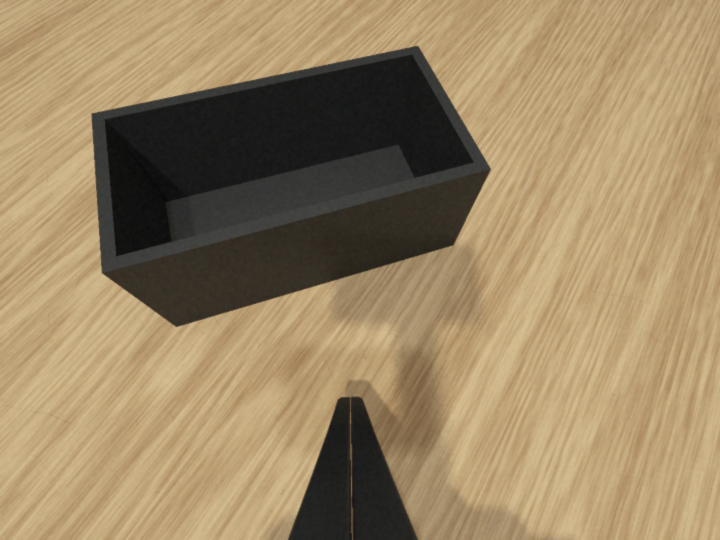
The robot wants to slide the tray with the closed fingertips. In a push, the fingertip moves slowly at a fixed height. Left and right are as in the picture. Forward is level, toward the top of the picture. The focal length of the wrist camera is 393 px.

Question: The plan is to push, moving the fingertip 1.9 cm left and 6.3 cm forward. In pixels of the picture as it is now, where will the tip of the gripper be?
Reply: [302, 227]

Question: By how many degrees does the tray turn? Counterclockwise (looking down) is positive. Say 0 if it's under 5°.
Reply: 0
